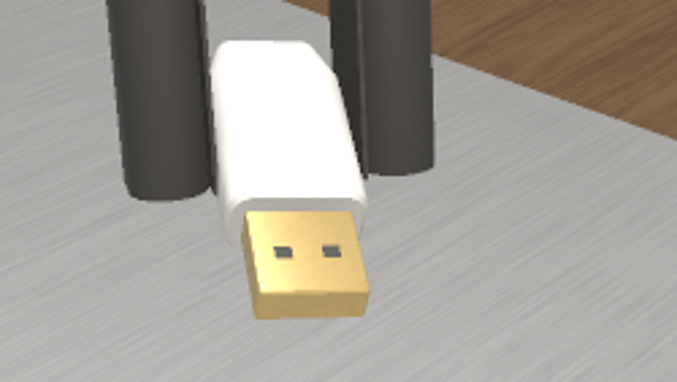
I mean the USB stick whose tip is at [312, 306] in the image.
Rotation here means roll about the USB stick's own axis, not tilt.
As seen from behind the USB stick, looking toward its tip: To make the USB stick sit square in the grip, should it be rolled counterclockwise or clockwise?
Clockwise

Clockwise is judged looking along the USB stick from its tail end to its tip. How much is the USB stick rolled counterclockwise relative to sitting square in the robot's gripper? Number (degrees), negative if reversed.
+5

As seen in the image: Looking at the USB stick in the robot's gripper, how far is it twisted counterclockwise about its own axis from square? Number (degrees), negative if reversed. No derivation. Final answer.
-5

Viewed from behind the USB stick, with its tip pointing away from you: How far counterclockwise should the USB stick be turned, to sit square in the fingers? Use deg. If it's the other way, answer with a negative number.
-5
